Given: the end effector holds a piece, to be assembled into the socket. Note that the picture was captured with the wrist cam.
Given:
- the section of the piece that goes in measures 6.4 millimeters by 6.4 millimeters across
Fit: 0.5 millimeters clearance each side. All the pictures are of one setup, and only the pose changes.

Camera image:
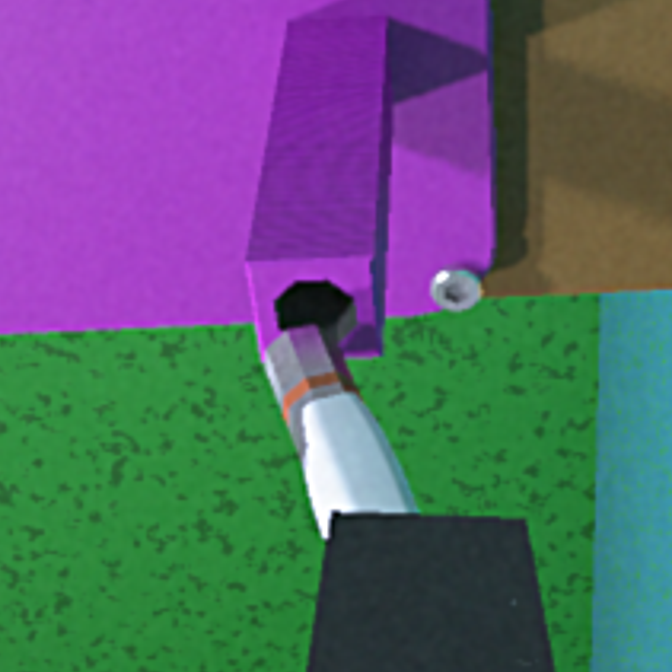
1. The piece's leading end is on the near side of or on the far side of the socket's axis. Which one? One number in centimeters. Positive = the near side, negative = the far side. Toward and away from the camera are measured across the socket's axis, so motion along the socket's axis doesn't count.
-0.25
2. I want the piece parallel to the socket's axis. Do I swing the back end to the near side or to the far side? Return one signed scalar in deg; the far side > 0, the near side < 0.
-10.2
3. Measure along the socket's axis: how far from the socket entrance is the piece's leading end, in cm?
0.24 cm

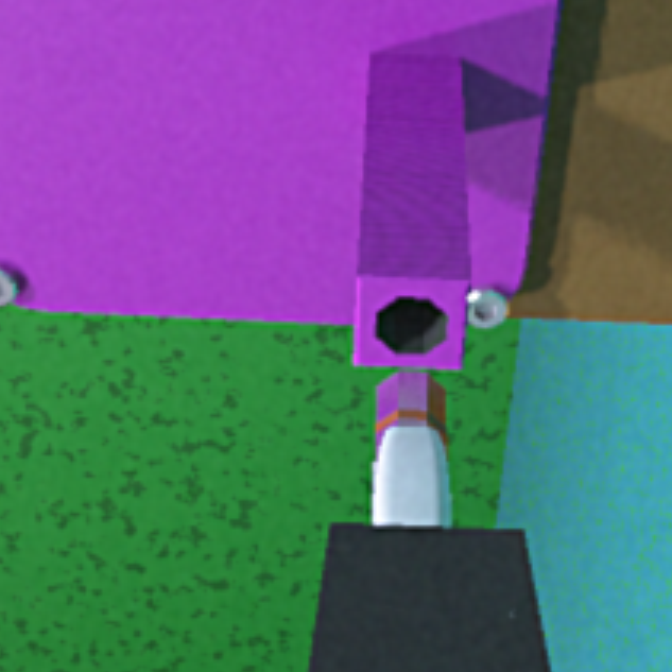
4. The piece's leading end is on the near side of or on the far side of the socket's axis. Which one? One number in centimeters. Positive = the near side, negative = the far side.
0.00
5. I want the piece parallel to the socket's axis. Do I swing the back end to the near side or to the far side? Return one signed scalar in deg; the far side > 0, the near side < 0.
0.0
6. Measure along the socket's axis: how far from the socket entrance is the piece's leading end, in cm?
1.09 cm

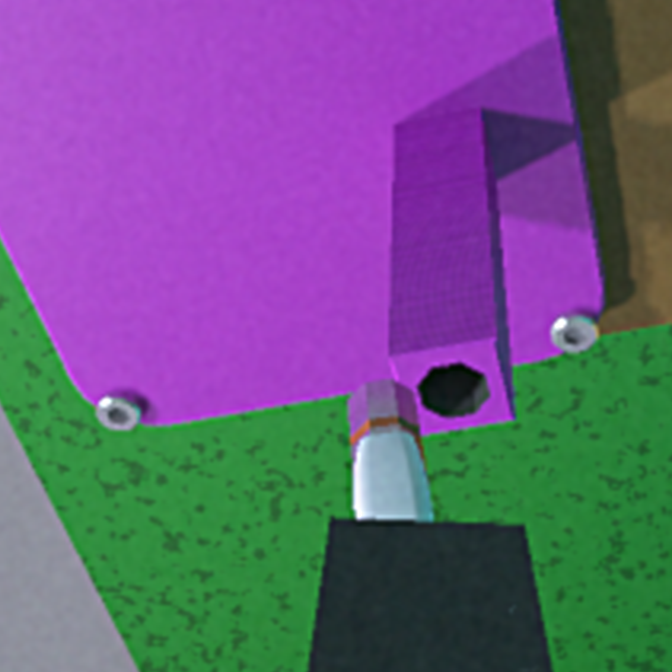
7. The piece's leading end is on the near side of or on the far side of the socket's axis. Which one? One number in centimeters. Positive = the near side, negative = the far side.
0.71
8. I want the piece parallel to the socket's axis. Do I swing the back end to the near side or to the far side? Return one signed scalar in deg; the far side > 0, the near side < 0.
1.4
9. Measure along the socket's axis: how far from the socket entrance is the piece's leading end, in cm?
1.05 cm

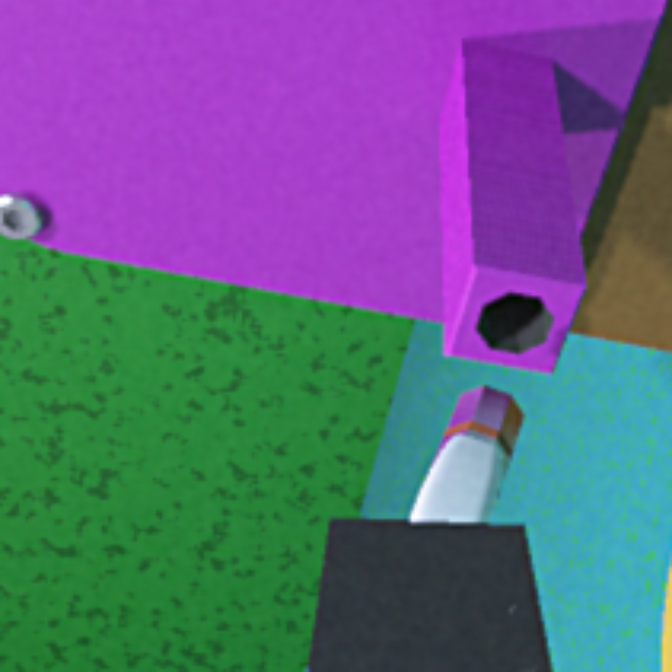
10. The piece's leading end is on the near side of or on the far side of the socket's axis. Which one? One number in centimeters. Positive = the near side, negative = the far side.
-0.34
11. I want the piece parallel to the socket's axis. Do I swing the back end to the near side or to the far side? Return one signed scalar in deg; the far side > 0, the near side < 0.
3.9
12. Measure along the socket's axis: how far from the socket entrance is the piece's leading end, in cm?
0.93 cm

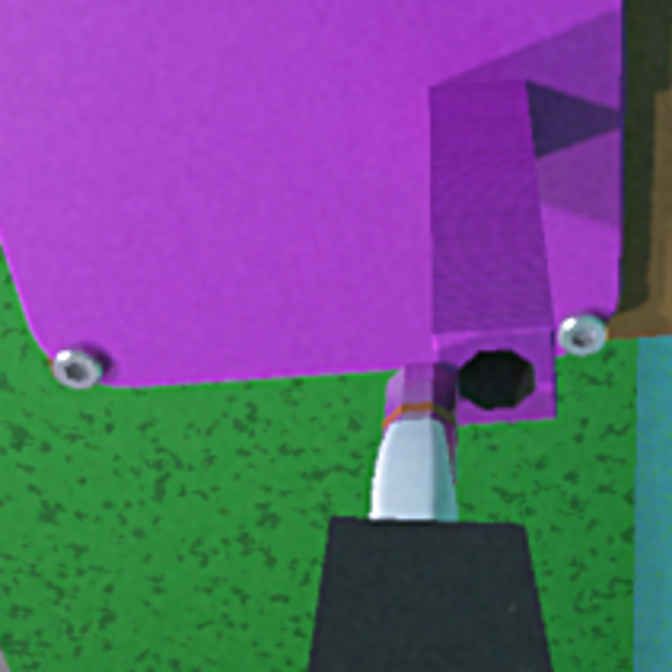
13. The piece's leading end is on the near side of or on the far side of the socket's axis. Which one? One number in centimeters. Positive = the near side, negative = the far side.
-0.03
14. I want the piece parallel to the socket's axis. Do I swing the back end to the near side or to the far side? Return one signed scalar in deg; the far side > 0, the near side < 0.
-1.5
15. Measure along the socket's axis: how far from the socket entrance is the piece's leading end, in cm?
0.03 cm

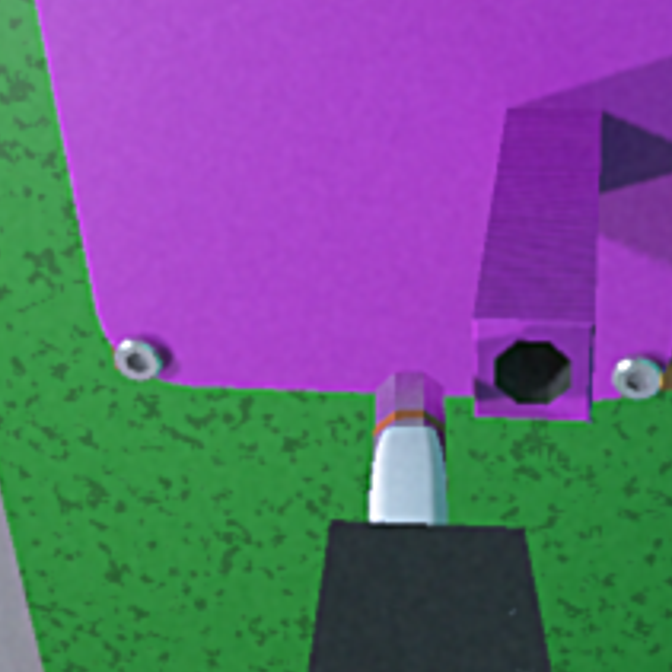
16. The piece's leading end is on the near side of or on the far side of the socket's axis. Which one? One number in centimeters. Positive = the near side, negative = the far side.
-0.33
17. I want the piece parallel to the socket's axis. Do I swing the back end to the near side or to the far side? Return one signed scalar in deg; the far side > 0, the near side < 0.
-4.3
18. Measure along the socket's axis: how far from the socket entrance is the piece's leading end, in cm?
0.21 cm

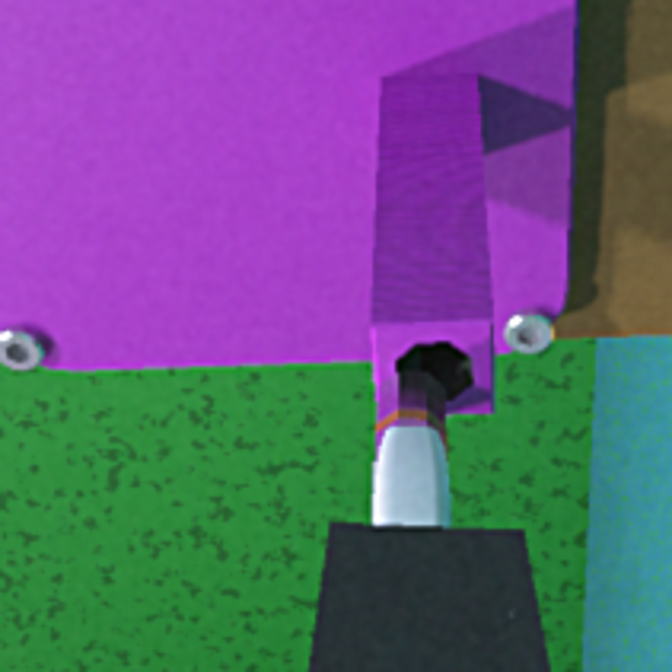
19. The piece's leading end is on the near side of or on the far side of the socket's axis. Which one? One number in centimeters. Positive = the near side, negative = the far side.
-0.28
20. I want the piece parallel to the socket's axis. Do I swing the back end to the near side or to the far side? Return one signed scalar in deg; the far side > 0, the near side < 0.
0.0
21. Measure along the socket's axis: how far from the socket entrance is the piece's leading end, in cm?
0.01 cm

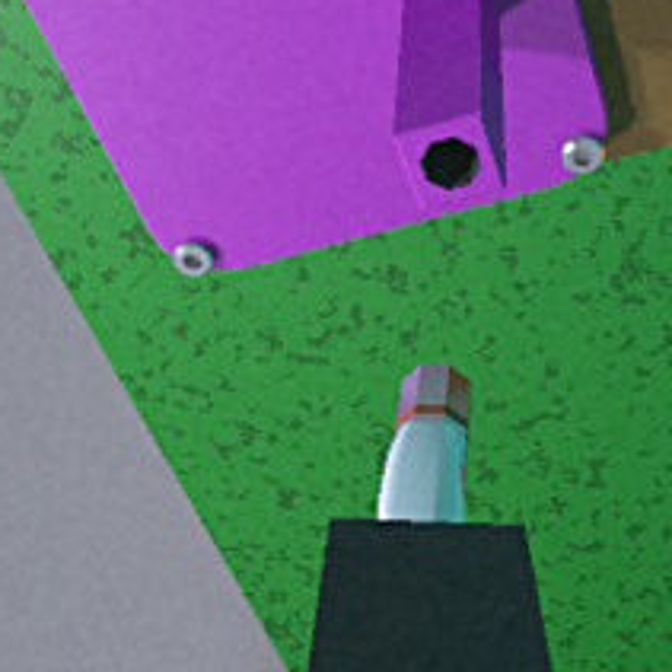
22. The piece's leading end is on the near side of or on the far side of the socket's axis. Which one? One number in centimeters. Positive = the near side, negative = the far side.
0.57
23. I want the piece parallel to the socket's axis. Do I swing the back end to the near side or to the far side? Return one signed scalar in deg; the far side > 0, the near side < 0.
-0.9
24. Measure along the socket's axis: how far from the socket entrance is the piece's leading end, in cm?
4.99 cm
